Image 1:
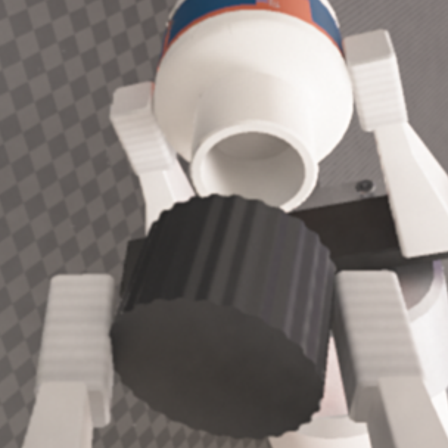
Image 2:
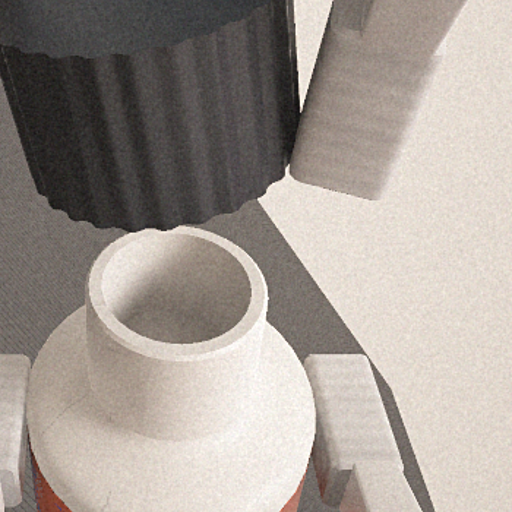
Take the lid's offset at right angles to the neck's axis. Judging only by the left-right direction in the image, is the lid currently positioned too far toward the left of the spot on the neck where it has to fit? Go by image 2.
Yes

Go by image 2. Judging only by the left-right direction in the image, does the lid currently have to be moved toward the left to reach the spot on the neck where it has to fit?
No

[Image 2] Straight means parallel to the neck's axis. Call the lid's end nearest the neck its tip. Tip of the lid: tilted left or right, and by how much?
Right by 10.7°

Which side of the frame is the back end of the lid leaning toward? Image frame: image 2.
Left

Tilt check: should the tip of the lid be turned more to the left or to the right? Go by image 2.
left
